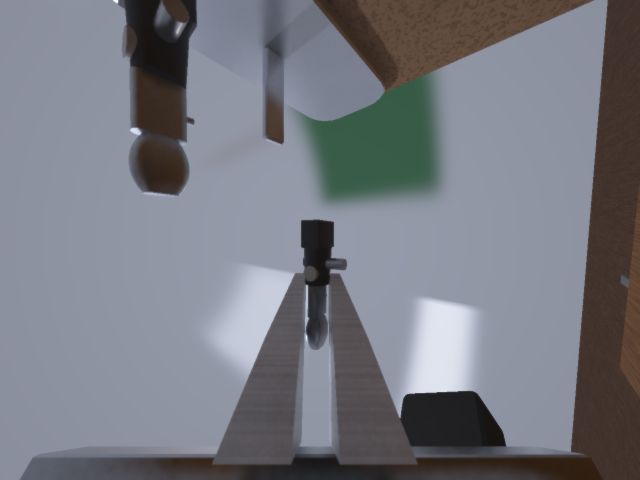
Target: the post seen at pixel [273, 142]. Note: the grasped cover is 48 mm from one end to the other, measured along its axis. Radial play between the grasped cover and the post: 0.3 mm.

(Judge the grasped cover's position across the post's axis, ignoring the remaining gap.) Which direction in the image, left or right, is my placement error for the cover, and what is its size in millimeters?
Right, 15.7 mm
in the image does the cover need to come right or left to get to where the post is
left
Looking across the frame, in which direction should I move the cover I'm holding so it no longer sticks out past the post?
To the left.
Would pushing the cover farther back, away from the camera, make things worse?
Yes
